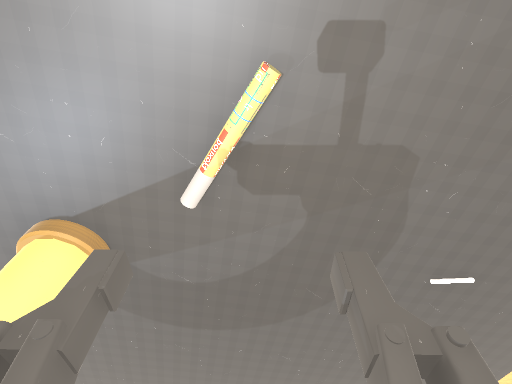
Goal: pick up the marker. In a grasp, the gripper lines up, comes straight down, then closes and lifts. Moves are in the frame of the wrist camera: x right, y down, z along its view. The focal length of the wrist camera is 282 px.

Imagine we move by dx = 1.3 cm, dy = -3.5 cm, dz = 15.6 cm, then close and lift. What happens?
A finger hits the marker on the way in.
